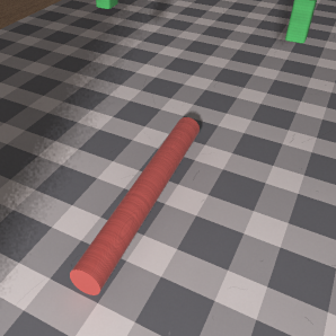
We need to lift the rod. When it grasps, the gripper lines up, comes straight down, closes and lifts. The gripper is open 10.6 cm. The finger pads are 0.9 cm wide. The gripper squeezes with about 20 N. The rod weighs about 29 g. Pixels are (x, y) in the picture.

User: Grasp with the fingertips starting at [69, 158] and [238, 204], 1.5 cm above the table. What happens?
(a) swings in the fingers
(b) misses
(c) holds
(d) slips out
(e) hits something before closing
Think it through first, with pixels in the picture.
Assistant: Way in: clear.
The fingers overlap it by 0.2 cm from their tips.
They meet a corner or a slope.
That's too steep for friction to hold.
Answer: d
